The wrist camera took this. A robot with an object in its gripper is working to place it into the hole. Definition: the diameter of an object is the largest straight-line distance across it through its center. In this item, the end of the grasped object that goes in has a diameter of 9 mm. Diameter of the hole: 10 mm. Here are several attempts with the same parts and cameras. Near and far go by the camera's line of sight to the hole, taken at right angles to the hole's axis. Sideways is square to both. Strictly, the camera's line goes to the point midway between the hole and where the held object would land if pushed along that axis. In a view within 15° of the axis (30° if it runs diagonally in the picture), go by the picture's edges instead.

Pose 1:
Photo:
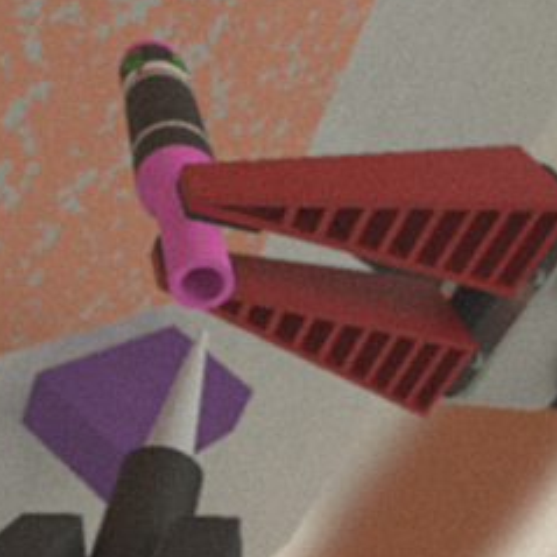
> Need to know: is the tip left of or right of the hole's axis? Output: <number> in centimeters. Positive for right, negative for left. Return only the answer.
-0.19
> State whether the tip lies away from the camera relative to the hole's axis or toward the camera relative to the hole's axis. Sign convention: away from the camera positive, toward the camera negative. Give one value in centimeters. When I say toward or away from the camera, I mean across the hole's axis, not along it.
+0.03
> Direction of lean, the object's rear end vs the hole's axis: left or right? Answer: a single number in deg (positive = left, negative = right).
+19.0
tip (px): (203, 331)
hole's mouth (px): (202, 284)

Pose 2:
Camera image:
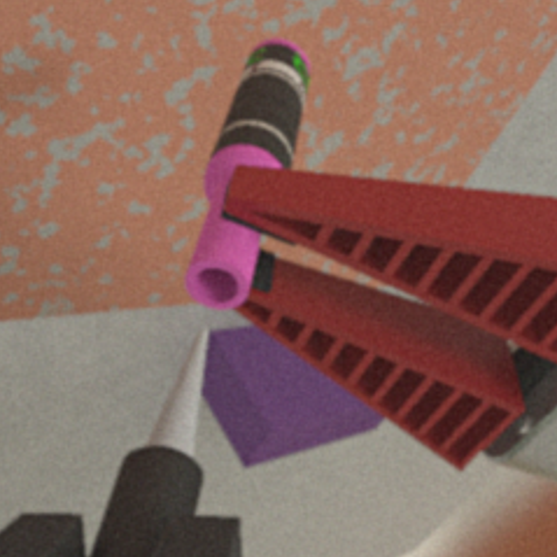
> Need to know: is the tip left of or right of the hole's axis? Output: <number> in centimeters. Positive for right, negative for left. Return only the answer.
0.00
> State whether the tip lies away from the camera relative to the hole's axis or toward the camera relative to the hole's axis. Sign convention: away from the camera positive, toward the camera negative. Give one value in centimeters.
0.00
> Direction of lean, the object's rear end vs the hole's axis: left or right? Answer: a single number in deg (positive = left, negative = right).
0.0
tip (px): (203, 331)
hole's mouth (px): (216, 285)

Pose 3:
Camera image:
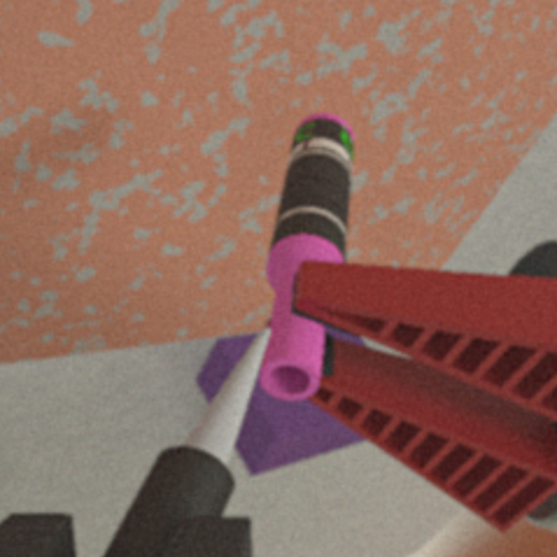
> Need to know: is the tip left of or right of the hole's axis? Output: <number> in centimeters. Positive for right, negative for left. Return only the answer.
-0.68
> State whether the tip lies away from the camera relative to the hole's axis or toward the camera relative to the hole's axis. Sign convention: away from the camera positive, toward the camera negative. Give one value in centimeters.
-2.40
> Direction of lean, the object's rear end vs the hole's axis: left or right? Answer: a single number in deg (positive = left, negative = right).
+11.6
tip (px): (266, 330)
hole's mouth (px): (289, 380)

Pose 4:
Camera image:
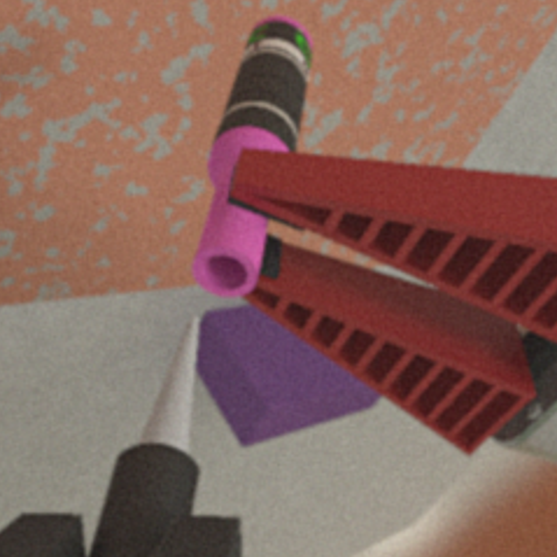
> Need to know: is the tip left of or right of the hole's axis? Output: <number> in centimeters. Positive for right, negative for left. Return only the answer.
-0.37
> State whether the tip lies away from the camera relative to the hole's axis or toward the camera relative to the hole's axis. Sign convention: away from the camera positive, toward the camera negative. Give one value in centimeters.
+0.17
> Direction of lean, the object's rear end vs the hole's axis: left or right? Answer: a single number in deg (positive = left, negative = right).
-1.2
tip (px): (194, 318)
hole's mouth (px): (224, 273)

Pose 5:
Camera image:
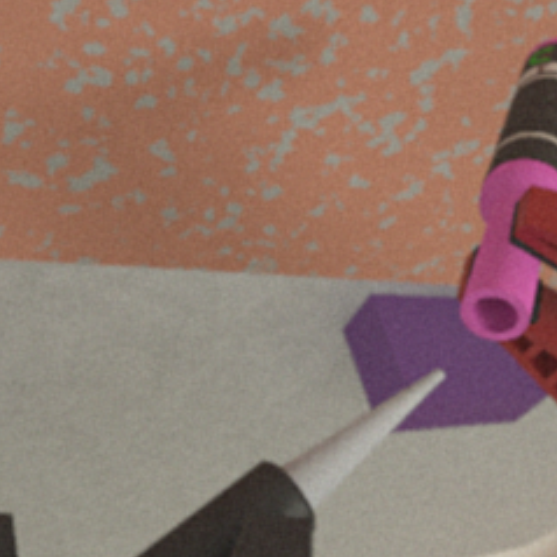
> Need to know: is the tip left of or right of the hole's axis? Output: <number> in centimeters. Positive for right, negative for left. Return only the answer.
-0.69
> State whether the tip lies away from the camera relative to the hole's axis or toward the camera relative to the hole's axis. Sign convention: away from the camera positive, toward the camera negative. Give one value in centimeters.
-0.51
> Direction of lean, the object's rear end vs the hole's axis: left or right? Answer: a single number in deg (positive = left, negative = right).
+29.7
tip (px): (440, 373)
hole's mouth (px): (494, 315)

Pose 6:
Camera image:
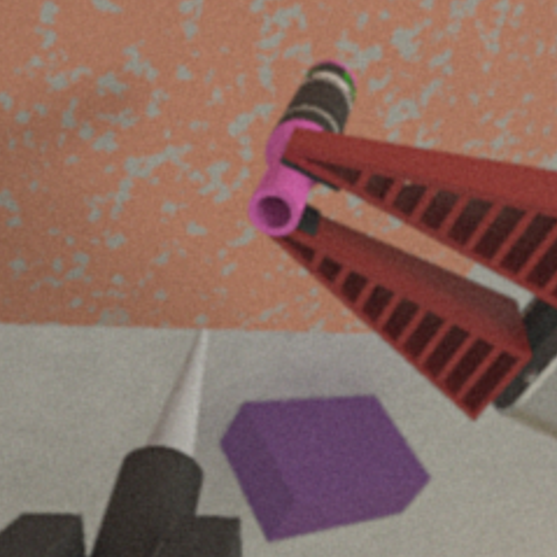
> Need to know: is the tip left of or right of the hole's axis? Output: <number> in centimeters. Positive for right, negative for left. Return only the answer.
-0.30
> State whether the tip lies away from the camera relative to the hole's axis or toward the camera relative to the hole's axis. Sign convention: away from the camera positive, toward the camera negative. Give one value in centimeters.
+0.16
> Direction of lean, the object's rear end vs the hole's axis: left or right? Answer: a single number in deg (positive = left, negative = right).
-6.7
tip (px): (203, 331)
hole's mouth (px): (273, 212)

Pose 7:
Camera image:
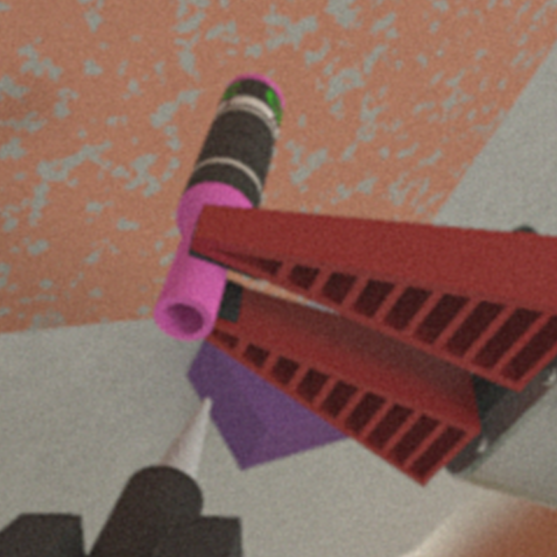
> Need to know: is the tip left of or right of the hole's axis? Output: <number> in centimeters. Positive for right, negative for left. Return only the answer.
+1.02
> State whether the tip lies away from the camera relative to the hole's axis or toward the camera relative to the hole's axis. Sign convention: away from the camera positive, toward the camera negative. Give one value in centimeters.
+0.14
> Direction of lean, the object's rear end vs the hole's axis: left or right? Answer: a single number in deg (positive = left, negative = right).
+5.6
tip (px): (206, 401)
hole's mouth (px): (183, 319)
